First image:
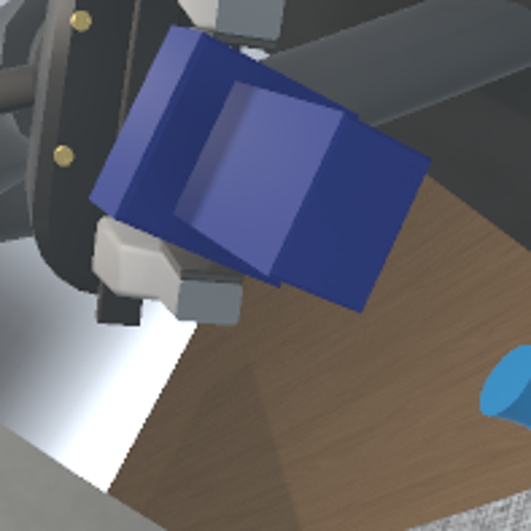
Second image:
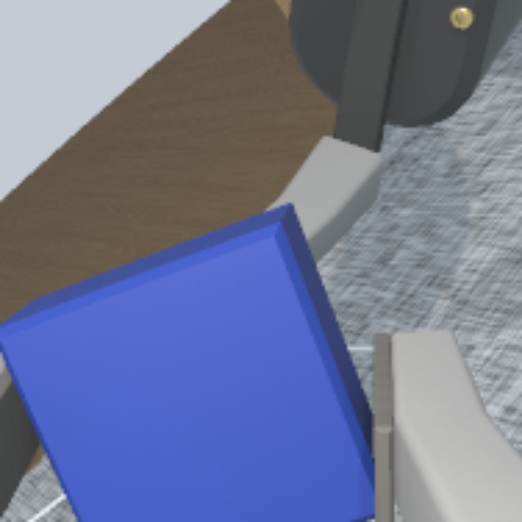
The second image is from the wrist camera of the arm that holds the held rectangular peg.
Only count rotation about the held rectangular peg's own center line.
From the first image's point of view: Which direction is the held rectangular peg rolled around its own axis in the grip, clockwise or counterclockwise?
Clockwise

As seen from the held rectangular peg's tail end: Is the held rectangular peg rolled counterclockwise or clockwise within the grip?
Counterclockwise

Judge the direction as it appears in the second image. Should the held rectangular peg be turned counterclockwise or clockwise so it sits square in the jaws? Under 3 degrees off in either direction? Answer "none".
Clockwise
